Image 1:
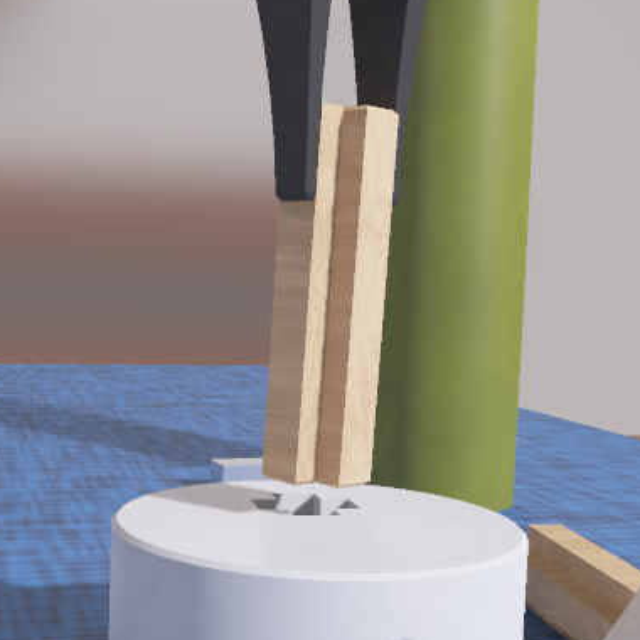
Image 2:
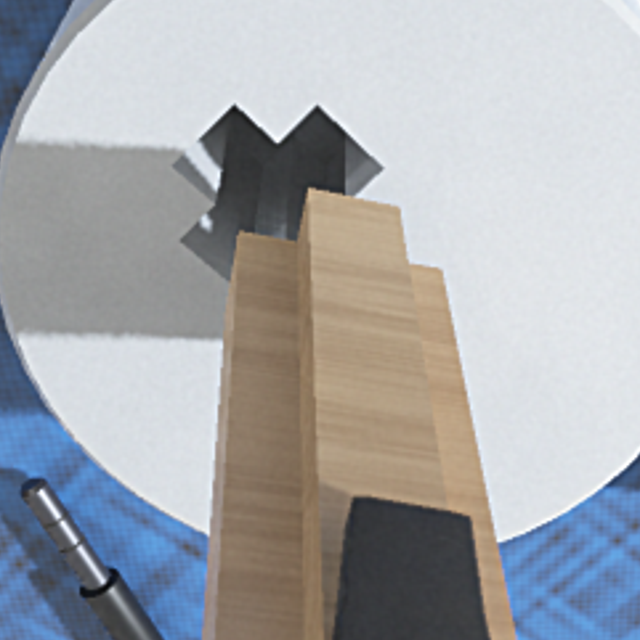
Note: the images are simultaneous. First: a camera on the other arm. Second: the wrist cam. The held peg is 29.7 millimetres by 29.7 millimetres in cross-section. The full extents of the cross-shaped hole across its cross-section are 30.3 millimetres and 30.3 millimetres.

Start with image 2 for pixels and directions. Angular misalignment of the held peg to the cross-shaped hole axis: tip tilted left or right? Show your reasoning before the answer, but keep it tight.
Tip at (333, 286)
50 mm back along its center line: (345, 486)
If it were straight, that would be at (329, 486)
The difference has a component of 16.0 px right
At about 8.52 px/mm, that's 16.0 / 8.52 = 1.9 mm
Its back end leans asin(1.9 / 50) = 2° that way, so its tip points left
So: Left
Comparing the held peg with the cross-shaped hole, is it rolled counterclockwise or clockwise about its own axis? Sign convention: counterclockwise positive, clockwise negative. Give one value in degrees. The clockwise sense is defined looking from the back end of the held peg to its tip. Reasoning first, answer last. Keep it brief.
Across its tip, its midline runs from (240, 269) to (423, 302)
Matched to the cross-shaped hole, that would run from (263, 226) to (398, 341)
So it's rolled about 33° counterclockwise
So: 33
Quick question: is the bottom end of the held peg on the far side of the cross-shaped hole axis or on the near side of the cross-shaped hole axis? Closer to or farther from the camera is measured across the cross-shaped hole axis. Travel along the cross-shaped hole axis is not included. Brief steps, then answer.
Image 2: tip at (333, 286), cross-shaped hole at (280, 204)
Image 1: tip at (314, 477), cross-shaped hole at (304, 503)
Let g be the gap along the axis, d the offset away from image 2's camera, and s the offset to the right in image 2
s ≈ 8.4 mm
In image 2 it looks 10.7 mm out along the axis: 0.42 g + 0.91 d - 0.04 s = 10.7
In image 1 it looks 7.7 mm out along the axis: 0.98 g - 0.17 d - 0.12 s = 7.7
Solving: g = 10.2 mm, d = 7.4 mm
So: Far side
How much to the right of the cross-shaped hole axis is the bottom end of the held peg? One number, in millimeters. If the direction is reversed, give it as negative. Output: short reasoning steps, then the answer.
Tip at (333, 286), cross-shaped hole at (280, 204)
Gap along the axis ≈ 10.2 mm
Pushed straight in, it lands at (333, 254)
Its miss has a component of 56.2 px right
Scale that way ≈ 6.66 px/mm
Offset = 56.2 / 6.66 = 8.4 mm
So: 8.4
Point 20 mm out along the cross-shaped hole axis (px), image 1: (307, 437)
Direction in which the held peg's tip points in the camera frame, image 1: [-0.06, 0.99, 0.12]
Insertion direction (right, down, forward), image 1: [-0.03, 0.99, 0.10]
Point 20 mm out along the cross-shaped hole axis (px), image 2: (274, 266)
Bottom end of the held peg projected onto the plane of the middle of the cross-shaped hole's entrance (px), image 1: (313, 512)
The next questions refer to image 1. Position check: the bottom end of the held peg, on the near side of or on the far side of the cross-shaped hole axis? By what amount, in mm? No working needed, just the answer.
Near side, 10.9 mm
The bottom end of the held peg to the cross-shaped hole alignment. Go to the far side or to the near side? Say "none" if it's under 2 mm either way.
Far side
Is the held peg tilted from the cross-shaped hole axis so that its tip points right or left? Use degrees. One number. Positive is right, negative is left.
-2
